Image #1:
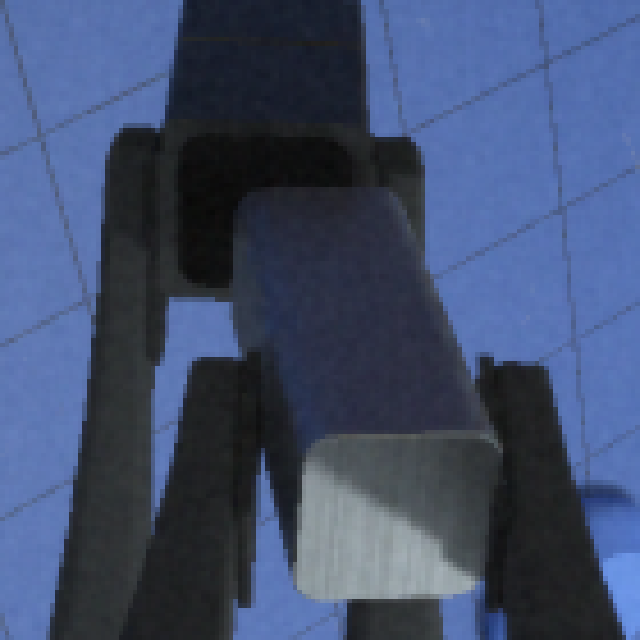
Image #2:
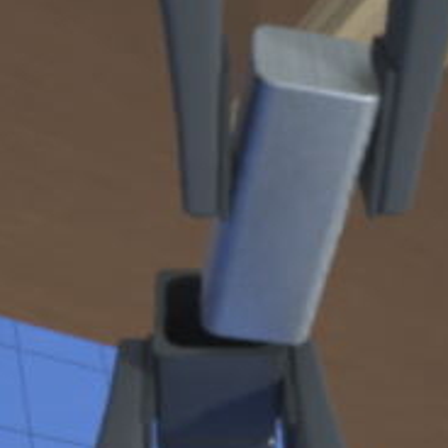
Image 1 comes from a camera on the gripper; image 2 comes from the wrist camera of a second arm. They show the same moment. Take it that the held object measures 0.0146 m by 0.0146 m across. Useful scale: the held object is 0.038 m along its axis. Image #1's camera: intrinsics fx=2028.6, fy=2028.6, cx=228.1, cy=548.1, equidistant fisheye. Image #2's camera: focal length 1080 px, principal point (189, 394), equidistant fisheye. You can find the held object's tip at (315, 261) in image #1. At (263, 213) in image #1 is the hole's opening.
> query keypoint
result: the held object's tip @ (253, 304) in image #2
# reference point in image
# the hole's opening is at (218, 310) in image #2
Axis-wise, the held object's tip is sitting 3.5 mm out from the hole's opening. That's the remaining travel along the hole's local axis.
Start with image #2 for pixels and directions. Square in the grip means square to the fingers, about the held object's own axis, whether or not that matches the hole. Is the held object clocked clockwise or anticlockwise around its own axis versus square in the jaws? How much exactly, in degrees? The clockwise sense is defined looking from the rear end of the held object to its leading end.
3 deg clockwise

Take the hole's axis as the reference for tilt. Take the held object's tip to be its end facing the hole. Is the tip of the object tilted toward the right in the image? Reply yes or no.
no

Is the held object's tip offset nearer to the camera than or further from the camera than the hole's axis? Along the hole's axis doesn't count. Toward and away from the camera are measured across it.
nearer

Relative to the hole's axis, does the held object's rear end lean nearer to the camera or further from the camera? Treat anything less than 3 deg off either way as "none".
none
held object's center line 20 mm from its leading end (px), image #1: (354, 382)
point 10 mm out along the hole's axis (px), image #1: (260, 268)
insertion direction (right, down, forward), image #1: [0.04, -0.60, 0.80]
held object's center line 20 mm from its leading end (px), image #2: (284, 186)
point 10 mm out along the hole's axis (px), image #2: (219, 255)
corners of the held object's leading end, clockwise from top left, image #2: (201, 263), (302, 277), (308, 347), (200, 333)
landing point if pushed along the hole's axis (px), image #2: (252, 322)
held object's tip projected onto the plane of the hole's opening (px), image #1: (315, 242)
